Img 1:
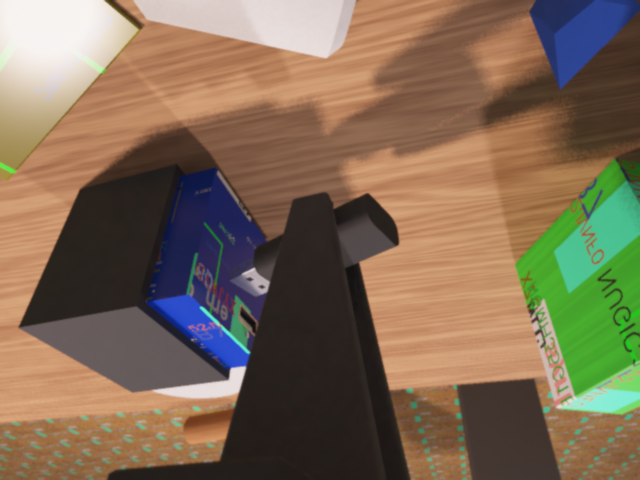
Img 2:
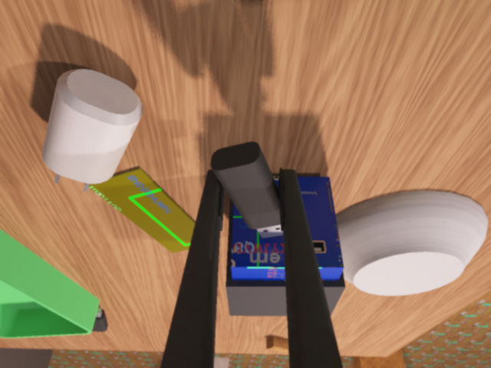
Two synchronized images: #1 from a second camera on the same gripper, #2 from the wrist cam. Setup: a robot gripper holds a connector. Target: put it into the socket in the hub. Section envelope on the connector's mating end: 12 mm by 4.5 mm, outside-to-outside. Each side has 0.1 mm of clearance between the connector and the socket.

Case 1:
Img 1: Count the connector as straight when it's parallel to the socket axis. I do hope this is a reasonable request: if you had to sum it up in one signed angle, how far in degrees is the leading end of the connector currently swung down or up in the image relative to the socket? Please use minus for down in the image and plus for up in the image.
-10°

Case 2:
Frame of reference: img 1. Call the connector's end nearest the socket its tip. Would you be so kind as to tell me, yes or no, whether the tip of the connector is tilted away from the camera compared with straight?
Yes

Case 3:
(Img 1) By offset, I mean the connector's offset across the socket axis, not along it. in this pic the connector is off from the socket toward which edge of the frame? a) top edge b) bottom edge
a

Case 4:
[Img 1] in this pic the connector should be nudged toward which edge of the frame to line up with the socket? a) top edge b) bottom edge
b

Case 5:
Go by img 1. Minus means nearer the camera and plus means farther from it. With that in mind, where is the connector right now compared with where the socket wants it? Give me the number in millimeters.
-10.3 mm
